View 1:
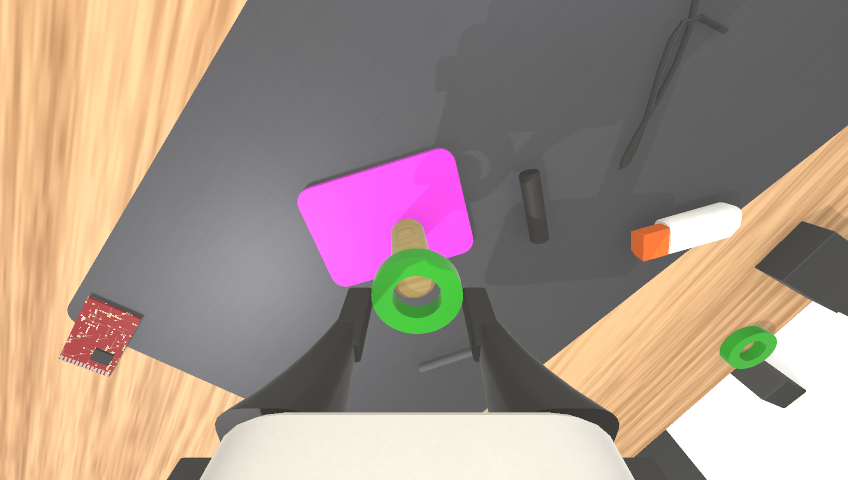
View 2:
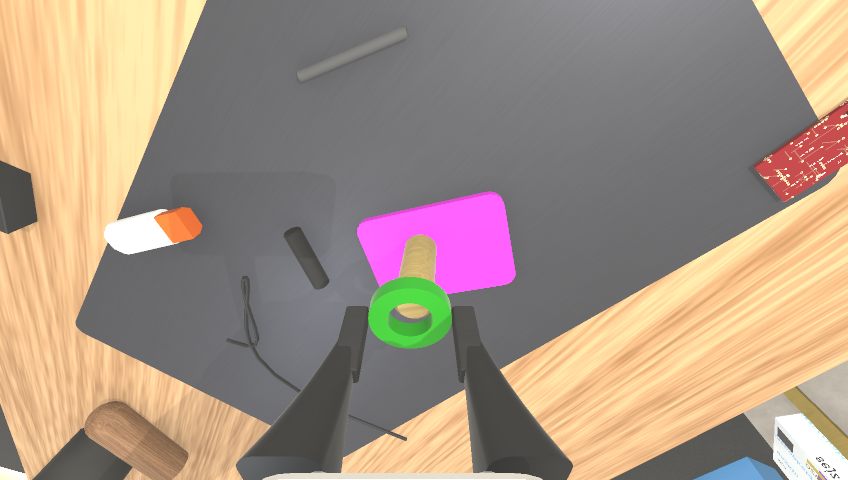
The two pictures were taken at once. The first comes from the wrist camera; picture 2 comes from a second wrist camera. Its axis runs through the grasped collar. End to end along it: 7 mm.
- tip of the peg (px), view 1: [414, 282]
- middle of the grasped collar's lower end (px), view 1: [417, 286]
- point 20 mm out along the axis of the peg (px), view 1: [418, 315]
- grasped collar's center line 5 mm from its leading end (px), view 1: [417, 294]
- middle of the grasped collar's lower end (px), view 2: [410, 307]
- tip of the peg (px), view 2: [412, 307]
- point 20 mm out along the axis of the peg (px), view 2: [407, 344]
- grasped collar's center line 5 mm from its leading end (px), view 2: [410, 316]
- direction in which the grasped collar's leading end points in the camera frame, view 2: [0.00, -0.51, 0.86]
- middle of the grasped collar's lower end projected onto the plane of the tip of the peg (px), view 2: [410, 305]
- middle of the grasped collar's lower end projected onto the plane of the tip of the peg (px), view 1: [416, 284]
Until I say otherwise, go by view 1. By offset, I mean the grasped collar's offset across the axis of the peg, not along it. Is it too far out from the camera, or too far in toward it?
Too far out from the camera, 1.1 mm.
